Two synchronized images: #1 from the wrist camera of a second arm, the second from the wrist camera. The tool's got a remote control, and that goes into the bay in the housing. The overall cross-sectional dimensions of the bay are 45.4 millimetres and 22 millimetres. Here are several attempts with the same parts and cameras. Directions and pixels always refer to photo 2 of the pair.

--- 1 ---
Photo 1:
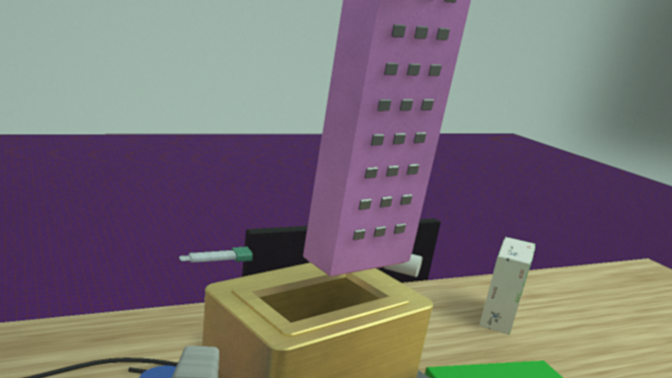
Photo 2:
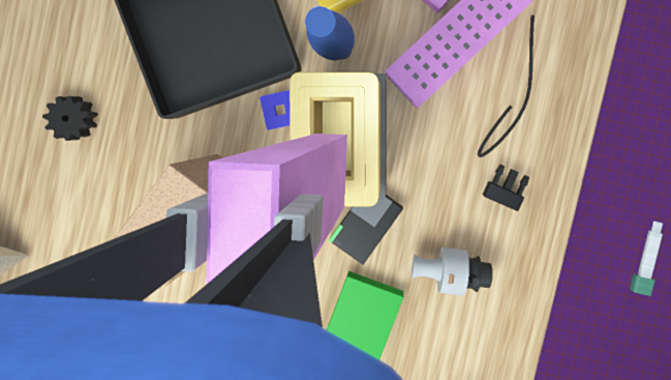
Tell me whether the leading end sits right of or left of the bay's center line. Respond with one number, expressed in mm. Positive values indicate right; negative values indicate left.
+0.7
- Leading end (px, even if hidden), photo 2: (330, 170)
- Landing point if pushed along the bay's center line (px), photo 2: (333, 167)
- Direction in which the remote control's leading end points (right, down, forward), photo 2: [0.01, -0.05, 1.00]

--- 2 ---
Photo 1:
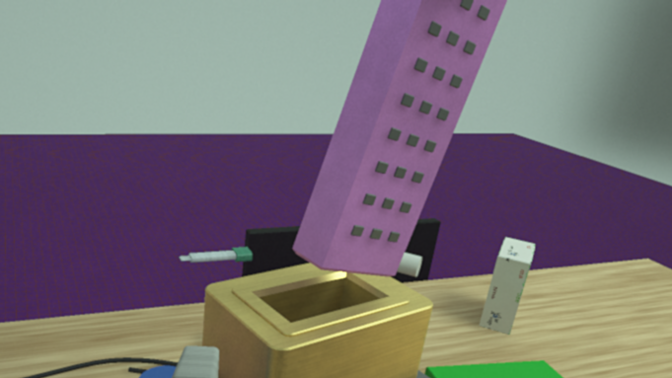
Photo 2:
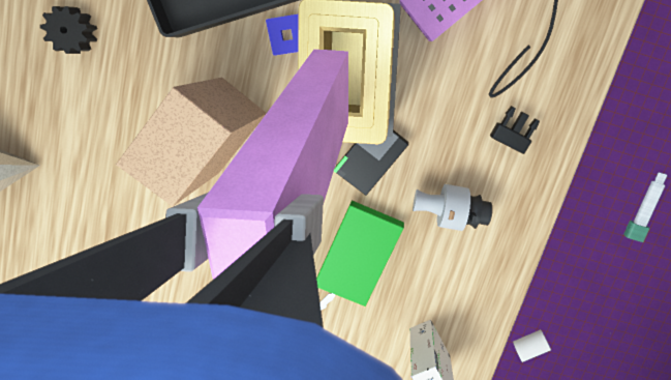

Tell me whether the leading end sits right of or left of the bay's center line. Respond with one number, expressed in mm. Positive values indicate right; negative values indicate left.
-3.5
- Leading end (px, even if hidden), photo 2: (332, 86)
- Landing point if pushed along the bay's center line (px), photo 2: (335, 84)
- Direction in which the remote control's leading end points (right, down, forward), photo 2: [0.03, -0.47, 0.88]
